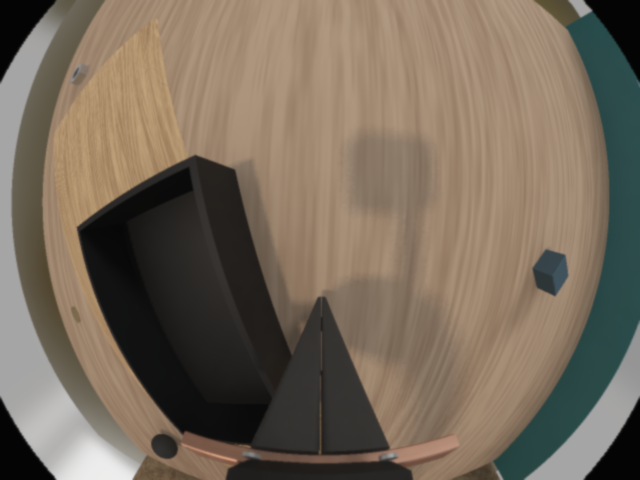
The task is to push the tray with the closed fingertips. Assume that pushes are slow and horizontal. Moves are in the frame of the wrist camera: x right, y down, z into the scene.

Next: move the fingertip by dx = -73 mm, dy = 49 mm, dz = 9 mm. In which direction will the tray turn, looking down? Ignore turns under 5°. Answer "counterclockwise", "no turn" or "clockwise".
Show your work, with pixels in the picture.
The push goes from [321, 299] to [224, 353].
In the picture, it goes mostly left.
The center of mass is at [194, 331]. Projected to the push's height, it's at [199, 325].
The push's line passes below the center of mass.
Pushing left, below the center of mass, turns it clockwise.
Answer: clockwise
